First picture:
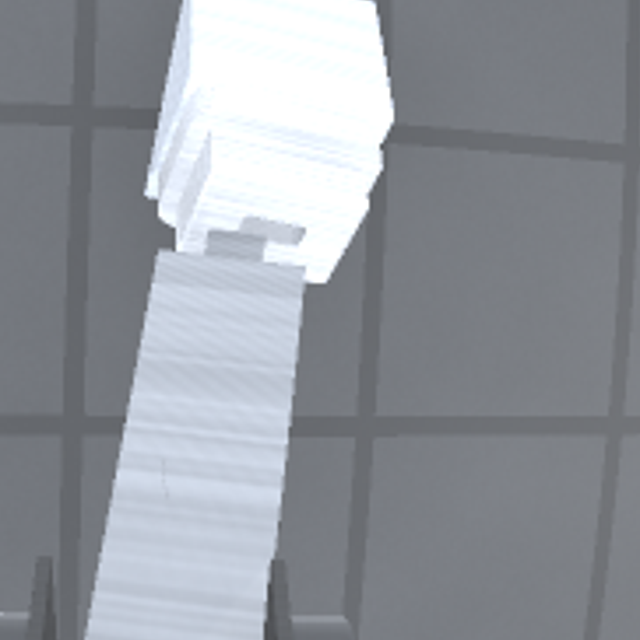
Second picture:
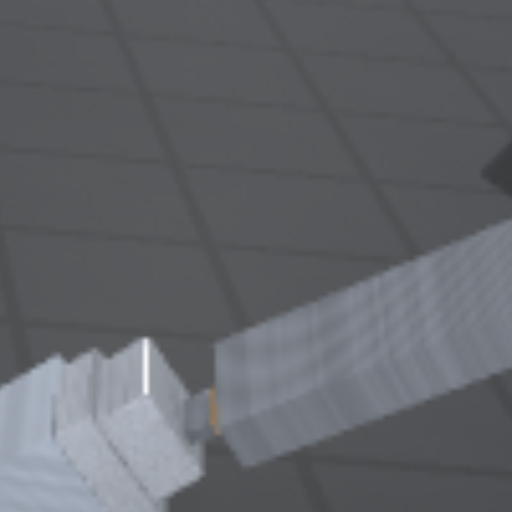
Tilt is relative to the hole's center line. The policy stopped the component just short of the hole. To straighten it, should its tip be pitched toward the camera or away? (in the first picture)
Its tip should be pitched away from the camera.
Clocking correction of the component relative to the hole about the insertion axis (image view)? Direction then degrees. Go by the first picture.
CW 15.3 deg
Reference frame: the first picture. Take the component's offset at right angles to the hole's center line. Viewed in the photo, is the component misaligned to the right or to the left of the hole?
Left
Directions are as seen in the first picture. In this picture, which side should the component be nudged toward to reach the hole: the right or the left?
It should be nudged toward the right.
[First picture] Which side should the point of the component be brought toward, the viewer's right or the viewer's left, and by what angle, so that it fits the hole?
The viewer's left, 8.2°
